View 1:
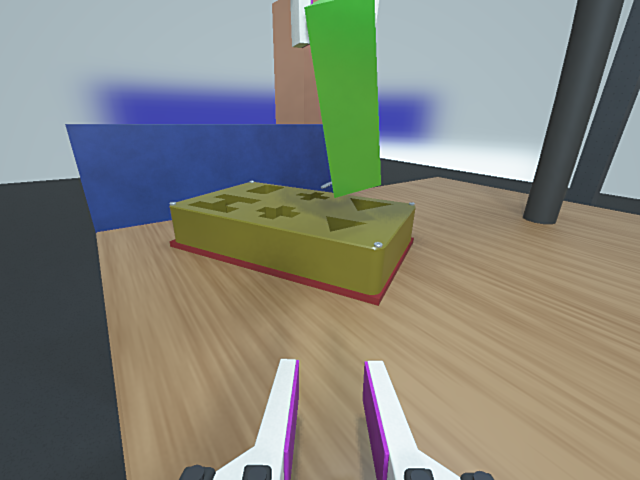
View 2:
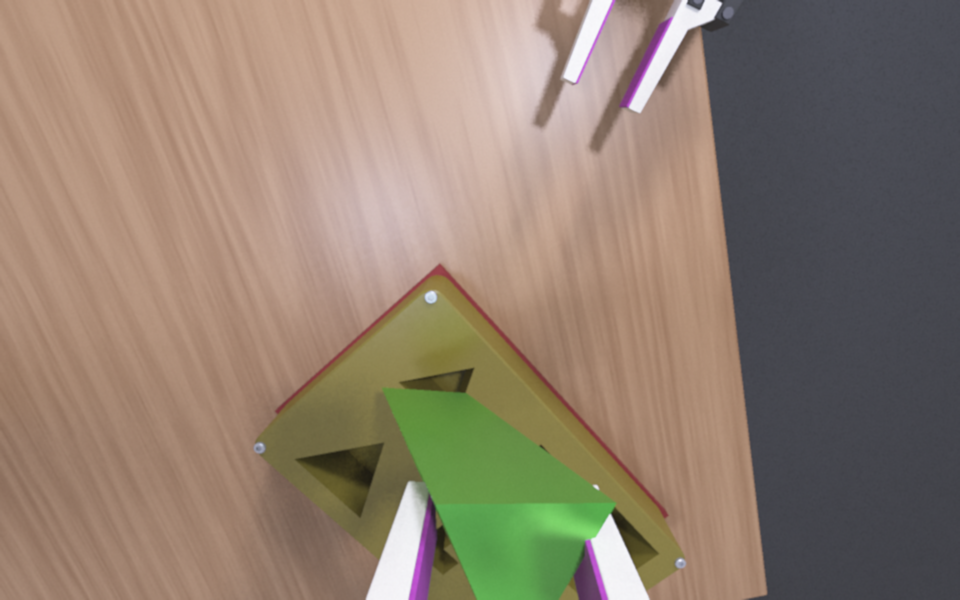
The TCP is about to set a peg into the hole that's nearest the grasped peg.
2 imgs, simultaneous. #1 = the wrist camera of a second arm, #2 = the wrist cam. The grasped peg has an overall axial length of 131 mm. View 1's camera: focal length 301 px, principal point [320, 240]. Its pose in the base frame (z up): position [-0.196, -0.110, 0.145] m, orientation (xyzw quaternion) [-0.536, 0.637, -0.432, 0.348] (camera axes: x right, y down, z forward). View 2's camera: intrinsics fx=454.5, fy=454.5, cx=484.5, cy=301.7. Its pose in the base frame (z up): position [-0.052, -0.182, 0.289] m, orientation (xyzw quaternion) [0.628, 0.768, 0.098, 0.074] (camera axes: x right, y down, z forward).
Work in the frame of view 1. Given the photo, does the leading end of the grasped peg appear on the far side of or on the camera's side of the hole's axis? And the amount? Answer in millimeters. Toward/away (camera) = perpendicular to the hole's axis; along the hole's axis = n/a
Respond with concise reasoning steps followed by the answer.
View 1: tip at [353, 184], hole at [341, 223]
View 2: tip at [422, 415], hole at [441, 395]
Let g be the gap along the axis, d the offset away from view 1's camera, and s the offset to the right in view 1
s ≈ 8.8 mm
In view 1 it looks 34.6 mm out along the axis: 0.94 g + 0.33 d - 0.01 s = 34.6
In view 2 it looks 11.0 mm out along the axis: 0.44 g + 0.86 d - 0.26 s = 11.0
Solving: g = 38.4 mm, d = -4.2 mm
Answer: Camera's side, 4.2 mm
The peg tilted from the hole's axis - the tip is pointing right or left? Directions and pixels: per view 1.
Right
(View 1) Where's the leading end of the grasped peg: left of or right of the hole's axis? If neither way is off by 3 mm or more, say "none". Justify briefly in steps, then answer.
Tip at [353, 184], hole at [341, 223]
Gap along the axis ≈ 38.1 mm
Pushed straight in, it lands at [350, 225]
Its miss has a component of 9.4 px right
Scale that way ≈ 1.07 px/mm
Offset = 9.4 / 1.07 = 8.8 mm
Answer: Right
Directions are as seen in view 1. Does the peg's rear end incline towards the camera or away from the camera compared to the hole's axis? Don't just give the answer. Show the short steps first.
If it were straight, the peg would be seen about 78° from end-on
It's seen about 58° from end-on
Its rear end leans 78 - 58 = 20° towards the camera, so its tip points away from the camera
Answer: Towards
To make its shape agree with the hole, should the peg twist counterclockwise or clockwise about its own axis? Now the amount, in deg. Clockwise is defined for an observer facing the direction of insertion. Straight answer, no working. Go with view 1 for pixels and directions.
Counterclockwise, 21°
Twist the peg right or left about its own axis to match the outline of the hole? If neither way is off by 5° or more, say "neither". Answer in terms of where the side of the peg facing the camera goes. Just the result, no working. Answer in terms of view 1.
Right
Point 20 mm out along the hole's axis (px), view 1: [342, 202]
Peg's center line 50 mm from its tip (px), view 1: [347, 129]
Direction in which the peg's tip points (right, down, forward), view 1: [0.16, 0.73, 0.66]
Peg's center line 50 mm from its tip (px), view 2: [444, 446]
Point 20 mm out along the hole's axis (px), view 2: [438, 411]
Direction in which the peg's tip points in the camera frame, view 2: [-0.30, 0.00, 0.95]
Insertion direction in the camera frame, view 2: [-0.01, -0.24, 0.97]
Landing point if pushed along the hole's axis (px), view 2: [430, 382]
